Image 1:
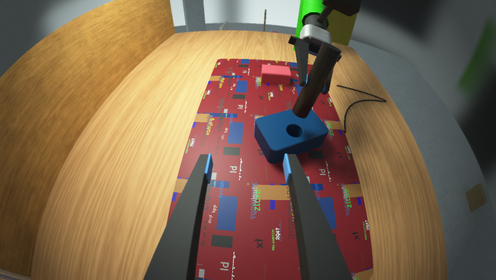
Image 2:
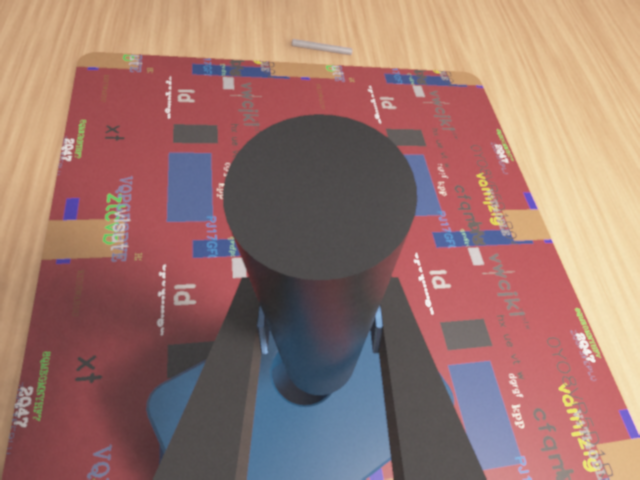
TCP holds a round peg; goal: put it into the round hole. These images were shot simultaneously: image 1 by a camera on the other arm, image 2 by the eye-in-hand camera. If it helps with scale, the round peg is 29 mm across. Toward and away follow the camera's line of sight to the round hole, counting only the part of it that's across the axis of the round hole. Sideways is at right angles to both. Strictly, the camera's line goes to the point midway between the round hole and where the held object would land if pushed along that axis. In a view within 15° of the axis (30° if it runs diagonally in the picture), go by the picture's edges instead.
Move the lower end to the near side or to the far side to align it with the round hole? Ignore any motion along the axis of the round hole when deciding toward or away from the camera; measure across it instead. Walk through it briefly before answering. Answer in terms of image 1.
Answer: Image 1: lower end at [299, 112], round hole at [294, 130]
Image 2: lower end at [319, 357], round hole at [304, 370]
Let g be the gap along the axis, d the offset away from image 1's camera, and s the offset to the right in image 1
s ≈ -1.3 mm
In image 1 it looks 32.2 mm out along the axis: 0.69 g + 0.72 d = 32.2
In image 2 it looks 7.4 mm out along the axis: 0.27 g - 0.92 d - 0.29 s = 7.4
Solving: g = 41.8 mm, d = 4.6 mm
Answer: near side

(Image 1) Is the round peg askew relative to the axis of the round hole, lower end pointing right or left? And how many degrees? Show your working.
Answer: Lower end at [299, 112]
50 mm back along its center line: [311, 89]
If it were straight, that would be at [306, 89]
The difference has a component of 5.0 px right
At about 0.64 px/mm, that's 5.0 / 0.64 = 7.8 mm
Its upper end leans asin(7.8 / 50) = 9° that way, so its lower end points left
Answer: 9 deg left

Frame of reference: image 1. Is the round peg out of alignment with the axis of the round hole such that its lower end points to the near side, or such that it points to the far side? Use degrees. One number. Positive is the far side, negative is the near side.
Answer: -6
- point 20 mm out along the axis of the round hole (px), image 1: [297, 123]
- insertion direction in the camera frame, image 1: [-0.02, 0.61, 0.79]
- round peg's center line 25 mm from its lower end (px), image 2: [319, 343]
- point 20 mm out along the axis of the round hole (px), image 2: [311, 359]
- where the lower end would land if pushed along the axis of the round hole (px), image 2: [304, 380]
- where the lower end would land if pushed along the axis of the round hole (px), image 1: [294, 128]
